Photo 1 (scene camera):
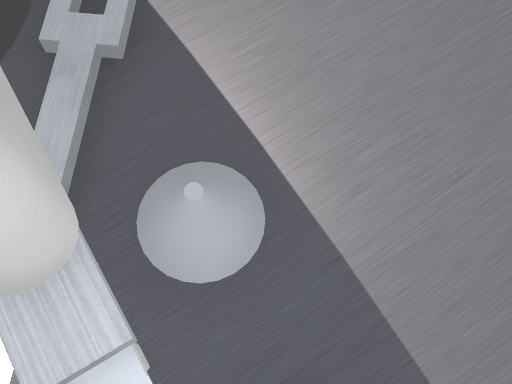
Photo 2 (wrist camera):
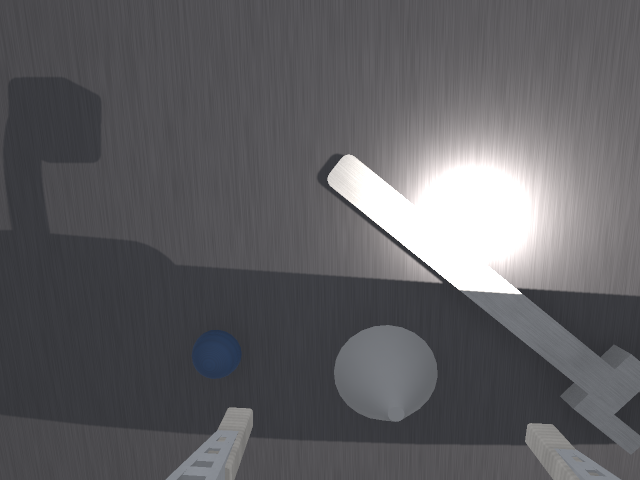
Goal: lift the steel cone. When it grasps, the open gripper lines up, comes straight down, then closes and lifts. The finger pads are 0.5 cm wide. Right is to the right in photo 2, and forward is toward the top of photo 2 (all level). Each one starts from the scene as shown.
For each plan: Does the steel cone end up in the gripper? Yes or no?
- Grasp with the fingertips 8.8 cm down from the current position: No
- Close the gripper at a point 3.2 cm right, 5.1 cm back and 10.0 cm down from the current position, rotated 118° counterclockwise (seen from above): No
